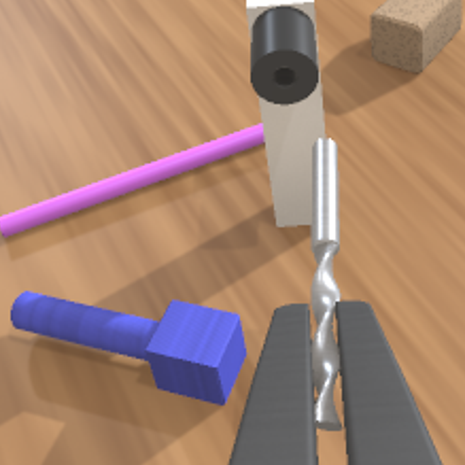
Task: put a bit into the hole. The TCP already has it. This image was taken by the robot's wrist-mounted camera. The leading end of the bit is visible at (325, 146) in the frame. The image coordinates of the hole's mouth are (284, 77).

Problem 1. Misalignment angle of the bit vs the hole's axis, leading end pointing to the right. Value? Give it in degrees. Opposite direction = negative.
+3

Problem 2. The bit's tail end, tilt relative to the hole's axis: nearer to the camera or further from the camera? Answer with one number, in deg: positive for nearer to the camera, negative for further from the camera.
0

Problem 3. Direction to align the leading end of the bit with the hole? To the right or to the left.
Left

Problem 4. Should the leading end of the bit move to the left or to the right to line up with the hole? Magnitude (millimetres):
Left, 8 mm

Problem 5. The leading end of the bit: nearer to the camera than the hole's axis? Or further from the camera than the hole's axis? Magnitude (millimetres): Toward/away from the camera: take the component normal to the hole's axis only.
Nearer, 4 mm

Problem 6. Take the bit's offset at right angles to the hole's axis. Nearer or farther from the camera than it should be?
nearer
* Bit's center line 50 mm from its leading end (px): (326, 360)
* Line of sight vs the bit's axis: 41°
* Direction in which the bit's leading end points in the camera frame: [0.03, -0.61, 0.79]
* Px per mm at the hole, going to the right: 4.4
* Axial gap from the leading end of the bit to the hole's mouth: 29 mm
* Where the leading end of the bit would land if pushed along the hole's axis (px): (317, 62)
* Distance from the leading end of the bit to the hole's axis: 9 mm
